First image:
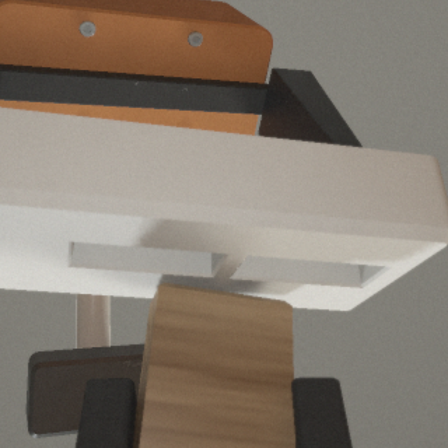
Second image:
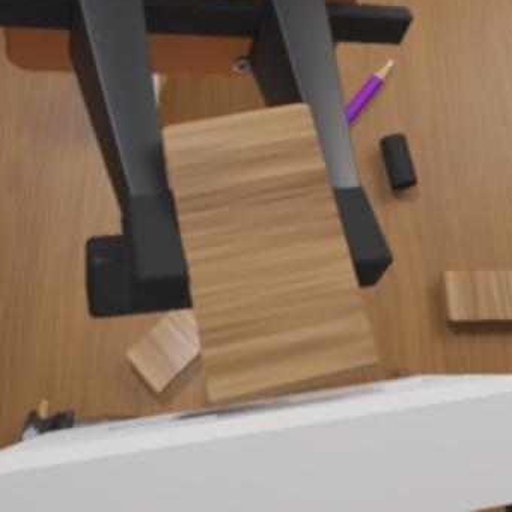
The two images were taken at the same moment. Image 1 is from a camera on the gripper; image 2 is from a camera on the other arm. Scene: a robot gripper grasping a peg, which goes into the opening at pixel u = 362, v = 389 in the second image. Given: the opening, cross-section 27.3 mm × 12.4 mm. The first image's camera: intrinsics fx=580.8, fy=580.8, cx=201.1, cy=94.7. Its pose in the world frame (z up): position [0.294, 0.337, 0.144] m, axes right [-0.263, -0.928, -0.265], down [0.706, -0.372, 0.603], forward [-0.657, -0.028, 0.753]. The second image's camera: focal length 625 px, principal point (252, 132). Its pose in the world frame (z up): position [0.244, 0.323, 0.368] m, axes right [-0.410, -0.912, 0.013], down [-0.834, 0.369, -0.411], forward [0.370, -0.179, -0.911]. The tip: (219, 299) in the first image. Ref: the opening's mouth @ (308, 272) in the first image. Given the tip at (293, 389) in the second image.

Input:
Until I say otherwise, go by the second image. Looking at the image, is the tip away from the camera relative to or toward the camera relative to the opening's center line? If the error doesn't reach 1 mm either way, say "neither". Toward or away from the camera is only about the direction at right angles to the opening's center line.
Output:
toward
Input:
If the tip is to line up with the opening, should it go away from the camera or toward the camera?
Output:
away
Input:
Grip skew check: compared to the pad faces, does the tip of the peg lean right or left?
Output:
right
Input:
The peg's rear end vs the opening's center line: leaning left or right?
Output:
left
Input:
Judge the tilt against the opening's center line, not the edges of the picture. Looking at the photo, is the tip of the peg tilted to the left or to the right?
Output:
To the right.
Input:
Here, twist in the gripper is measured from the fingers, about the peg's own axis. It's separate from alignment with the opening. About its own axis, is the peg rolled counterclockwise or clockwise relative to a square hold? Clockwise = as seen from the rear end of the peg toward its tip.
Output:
clockwise
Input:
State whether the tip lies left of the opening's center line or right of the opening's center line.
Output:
left
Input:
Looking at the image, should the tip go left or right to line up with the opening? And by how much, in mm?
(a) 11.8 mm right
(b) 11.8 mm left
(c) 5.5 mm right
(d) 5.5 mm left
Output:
a
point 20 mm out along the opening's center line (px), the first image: (320, 387)
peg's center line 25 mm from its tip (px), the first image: (211, 438)
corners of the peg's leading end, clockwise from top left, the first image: (164, 282), (284, 300), (269, 314), (156, 298)
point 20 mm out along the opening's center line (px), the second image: (342, 280)
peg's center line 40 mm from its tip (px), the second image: (242, 162)
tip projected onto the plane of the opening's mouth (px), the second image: (295, 404)
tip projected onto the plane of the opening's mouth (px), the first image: (219, 288)
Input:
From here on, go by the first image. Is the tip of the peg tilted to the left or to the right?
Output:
The tip is tilted to the right.
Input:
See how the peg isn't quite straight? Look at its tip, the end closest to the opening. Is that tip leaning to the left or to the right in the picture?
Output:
Right
